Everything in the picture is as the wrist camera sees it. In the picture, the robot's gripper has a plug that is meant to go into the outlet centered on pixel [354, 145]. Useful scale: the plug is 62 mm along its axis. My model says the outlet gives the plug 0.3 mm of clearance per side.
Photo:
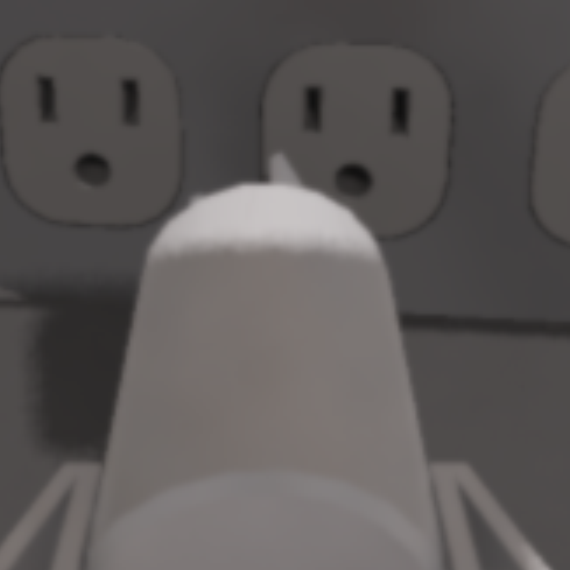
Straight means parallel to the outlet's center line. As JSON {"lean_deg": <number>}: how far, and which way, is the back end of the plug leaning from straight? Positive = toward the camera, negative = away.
{"lean_deg": -6.7}

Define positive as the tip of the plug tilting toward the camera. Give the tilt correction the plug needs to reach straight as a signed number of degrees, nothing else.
-6.7

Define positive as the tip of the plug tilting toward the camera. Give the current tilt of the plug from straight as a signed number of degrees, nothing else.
6.7

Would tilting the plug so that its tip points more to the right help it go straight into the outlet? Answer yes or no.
yes

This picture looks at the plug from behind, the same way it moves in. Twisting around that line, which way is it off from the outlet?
Counterclockwise.

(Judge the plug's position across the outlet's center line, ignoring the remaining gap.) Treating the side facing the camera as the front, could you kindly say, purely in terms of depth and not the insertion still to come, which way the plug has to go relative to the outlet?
Toward the front

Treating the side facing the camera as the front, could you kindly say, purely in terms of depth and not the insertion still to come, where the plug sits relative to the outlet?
Behind it

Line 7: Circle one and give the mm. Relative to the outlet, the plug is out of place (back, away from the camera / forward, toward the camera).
Back, away from the camera, 8.4 mm

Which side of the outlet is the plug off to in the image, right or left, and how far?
Left, 11.4 mm

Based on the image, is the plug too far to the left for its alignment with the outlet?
Yes
